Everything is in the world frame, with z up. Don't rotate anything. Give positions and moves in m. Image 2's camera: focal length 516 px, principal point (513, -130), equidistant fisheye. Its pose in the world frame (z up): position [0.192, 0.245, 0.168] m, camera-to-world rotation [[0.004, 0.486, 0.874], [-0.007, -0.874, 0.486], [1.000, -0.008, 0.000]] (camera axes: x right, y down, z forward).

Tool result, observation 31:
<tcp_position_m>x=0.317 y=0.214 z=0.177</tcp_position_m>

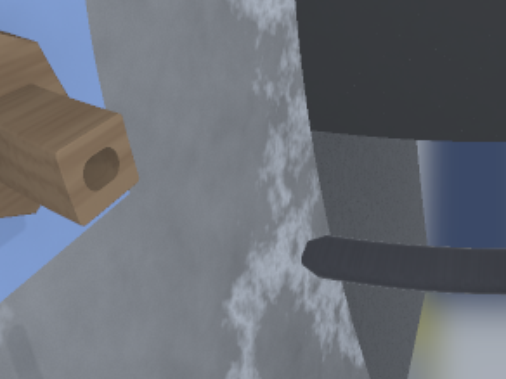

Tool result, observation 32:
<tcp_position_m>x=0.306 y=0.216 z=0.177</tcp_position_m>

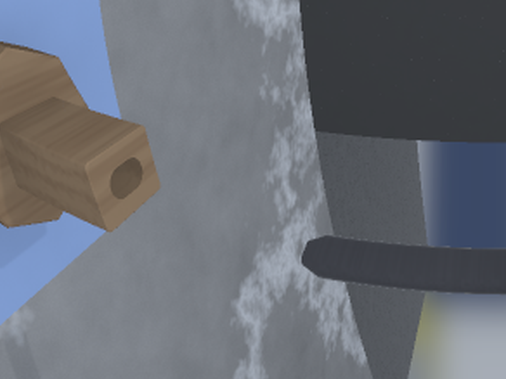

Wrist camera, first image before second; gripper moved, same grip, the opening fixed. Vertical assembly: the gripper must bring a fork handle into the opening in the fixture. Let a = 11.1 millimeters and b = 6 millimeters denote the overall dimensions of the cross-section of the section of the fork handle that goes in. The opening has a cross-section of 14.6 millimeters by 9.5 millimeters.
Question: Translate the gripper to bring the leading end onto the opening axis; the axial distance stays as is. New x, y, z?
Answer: x=0.314 y=0.221 z=0.177
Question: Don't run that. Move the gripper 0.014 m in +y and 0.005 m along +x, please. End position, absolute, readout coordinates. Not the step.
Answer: x=0.311 y=0.230 z=0.177
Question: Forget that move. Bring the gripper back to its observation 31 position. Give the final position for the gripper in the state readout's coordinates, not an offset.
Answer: x=0.317 y=0.214 z=0.177
